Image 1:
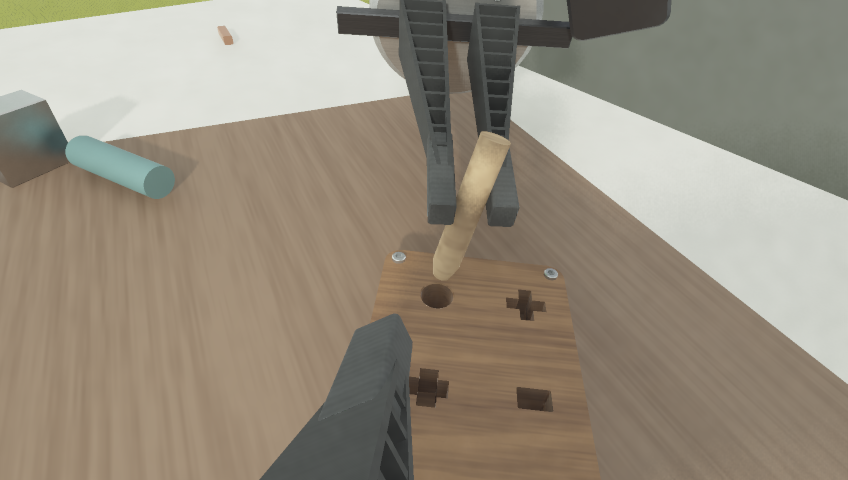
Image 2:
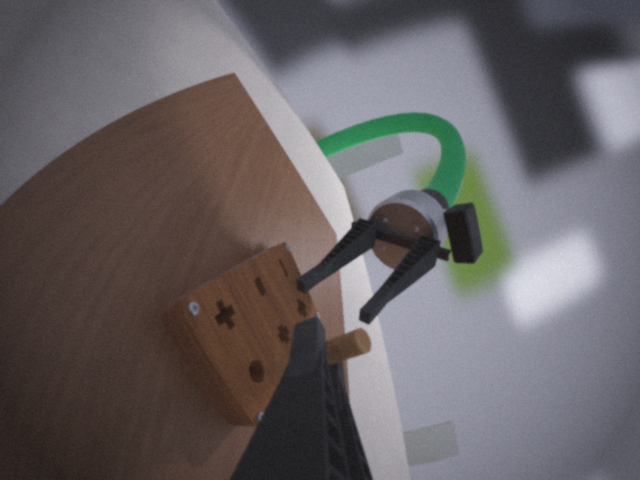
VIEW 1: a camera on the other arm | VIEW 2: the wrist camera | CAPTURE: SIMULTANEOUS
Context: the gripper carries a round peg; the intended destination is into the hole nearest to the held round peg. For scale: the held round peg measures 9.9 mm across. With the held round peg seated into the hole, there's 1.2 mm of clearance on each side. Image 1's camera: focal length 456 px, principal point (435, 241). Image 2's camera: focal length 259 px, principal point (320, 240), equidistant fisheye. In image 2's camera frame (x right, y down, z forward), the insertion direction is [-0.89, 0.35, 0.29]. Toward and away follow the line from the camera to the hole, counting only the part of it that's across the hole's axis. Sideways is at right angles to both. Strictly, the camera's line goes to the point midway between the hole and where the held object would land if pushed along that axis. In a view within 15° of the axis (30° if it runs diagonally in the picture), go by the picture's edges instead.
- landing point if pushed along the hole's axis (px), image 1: (438, 294)

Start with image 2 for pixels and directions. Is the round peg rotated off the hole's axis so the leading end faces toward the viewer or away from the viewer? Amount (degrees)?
away, 17°

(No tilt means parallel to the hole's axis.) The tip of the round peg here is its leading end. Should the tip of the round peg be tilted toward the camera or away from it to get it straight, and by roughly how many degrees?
Toward the camera, 17°
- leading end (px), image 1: (441, 275)
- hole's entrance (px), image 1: (437, 294)
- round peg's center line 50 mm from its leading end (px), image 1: (491, 149)
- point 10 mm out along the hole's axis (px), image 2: (273, 369)

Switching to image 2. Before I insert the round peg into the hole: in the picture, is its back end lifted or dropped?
Lifted
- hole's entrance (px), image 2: (257, 371)
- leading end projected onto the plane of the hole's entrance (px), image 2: (256, 370)
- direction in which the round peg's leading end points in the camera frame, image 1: [-0.31, 0.82, 0.48]
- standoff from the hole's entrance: 10.5 mm
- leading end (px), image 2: (273, 368)
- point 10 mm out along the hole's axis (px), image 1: (439, 276)

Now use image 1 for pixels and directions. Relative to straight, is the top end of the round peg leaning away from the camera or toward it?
It leans 13 degrees away from the camera.
